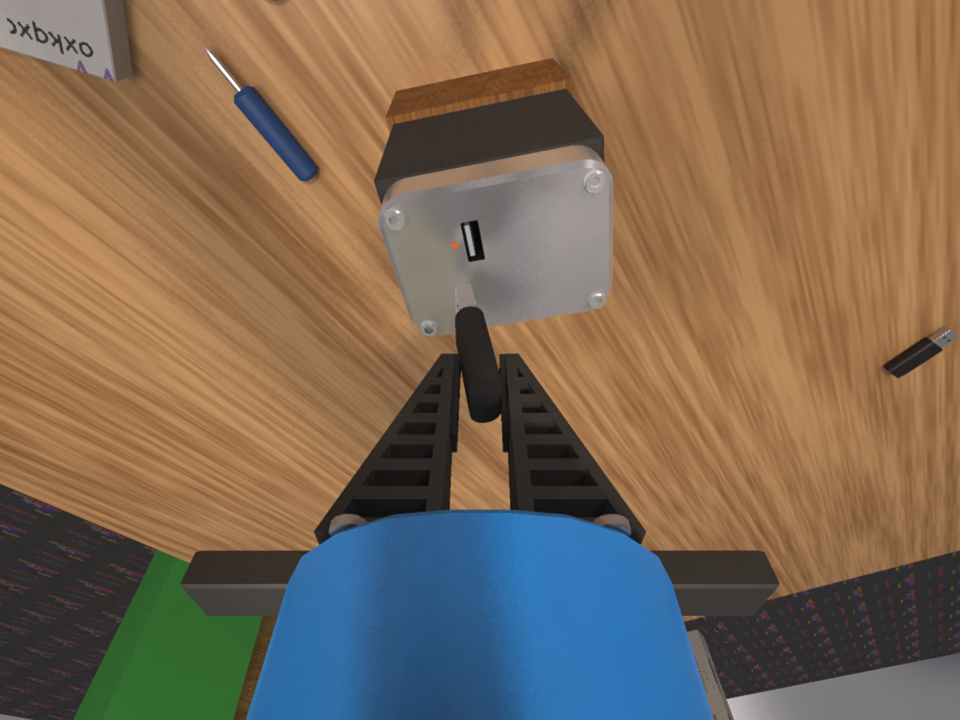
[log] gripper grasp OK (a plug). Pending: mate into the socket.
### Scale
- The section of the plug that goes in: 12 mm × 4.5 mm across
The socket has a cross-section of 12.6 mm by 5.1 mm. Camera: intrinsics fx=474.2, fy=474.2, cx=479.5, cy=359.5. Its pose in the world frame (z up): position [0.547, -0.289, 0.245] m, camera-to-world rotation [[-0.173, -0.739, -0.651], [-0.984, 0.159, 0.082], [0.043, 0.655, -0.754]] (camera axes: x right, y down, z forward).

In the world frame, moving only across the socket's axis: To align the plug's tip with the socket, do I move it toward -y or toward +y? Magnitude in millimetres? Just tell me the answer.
-y, 5.3 mm
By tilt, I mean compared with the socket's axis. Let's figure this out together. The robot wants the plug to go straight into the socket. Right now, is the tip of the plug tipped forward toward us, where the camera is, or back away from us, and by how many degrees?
Forward toward us, 3 degrees.
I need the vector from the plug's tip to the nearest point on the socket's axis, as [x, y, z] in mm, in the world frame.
[11.3, -5.3, 0.0]
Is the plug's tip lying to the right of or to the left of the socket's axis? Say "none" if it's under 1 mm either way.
left
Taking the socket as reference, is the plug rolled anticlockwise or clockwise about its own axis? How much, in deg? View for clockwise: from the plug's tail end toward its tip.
clockwise, 10 degrees
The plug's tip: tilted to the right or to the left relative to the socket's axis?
left
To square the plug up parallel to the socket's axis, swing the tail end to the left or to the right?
left
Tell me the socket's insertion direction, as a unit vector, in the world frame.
[0.00, 0.00, -1.00]
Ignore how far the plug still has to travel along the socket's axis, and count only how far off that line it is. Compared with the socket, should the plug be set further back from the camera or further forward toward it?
Further forward
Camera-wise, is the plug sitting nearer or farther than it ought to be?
farther
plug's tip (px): (463, 301)
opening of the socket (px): (473, 241)
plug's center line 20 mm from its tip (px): (473, 348)
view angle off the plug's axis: 37 degrees
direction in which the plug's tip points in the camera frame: [-0.16, -0.68, 0.72]
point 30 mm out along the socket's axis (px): (477, 300)
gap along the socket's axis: 12.6 mm
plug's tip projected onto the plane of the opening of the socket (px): (462, 278)
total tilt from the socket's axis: 7 degrees
